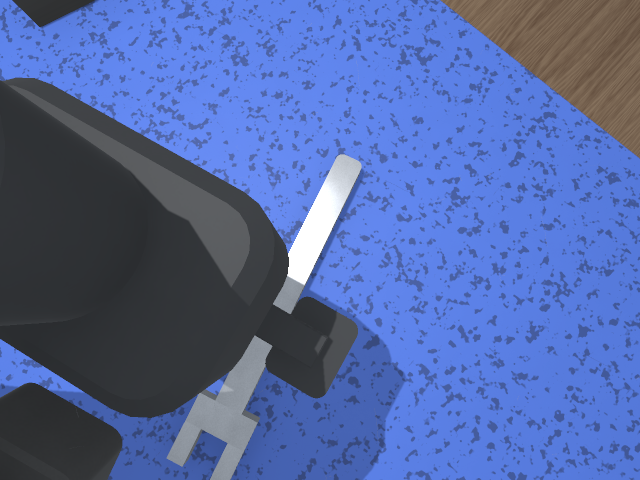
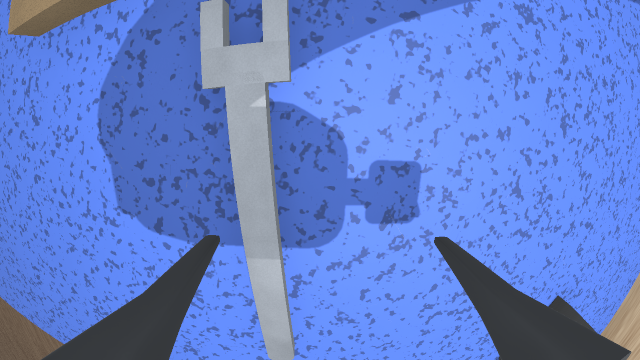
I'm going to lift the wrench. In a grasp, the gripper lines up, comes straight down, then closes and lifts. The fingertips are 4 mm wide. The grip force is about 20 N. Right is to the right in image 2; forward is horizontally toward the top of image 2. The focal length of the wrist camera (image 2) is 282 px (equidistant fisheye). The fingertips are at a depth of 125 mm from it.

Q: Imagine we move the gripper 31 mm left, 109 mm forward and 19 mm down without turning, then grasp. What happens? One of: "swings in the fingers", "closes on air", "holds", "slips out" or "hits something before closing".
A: swings in the fingers
